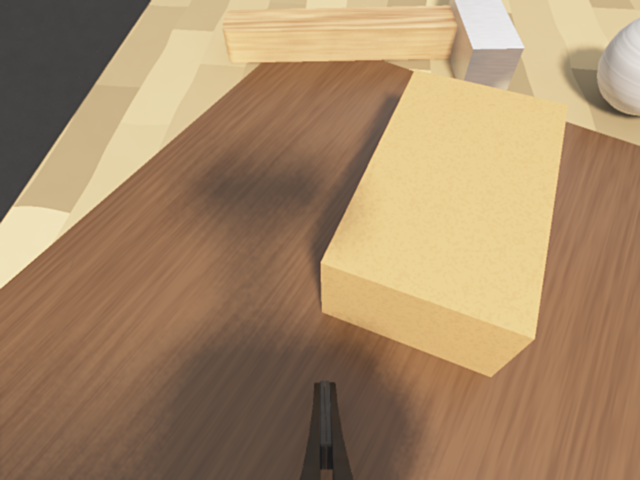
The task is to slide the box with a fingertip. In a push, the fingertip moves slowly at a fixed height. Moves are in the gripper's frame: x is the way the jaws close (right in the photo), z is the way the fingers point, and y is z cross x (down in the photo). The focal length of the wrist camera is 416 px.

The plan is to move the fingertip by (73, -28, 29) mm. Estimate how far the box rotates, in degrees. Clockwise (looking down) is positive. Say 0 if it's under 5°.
-22
